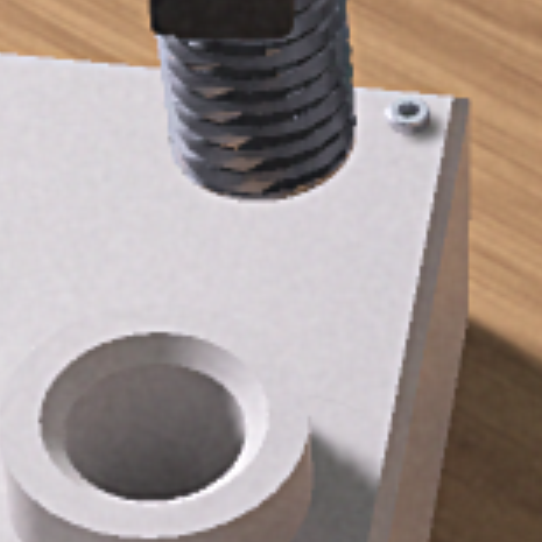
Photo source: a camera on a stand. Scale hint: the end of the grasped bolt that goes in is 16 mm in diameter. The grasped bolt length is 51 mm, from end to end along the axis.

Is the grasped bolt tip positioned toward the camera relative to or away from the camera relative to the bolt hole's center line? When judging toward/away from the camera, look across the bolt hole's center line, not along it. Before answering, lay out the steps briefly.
Lower end at [264, 142], bolt hole at [153, 416]
Gap along the axis ≈ 29.5 mm
Pushed straight in, it lands at [273, 381]
Its miss has a component of 28.3 px away from the camera
Scale that way ≈ 8.39 px/mm
Offset = 28.3 / 8.39 = 3.4 mm
Answer: away

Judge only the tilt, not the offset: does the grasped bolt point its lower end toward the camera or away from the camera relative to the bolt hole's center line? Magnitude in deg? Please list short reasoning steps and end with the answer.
If it were straight, the grasped bolt would be seen about 46° from end-on
It's seen about 48° from end-on
Its rear end leans 48 - 46 = 2° away from the camera, so its lower end points toward the camera
Answer: toward, 2 deg
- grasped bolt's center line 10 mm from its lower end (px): [255, 52]
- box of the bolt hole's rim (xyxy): [62, 348, 245, 486]
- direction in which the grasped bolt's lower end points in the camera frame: [0.10, 0.78, 0.62]
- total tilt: 3 deg
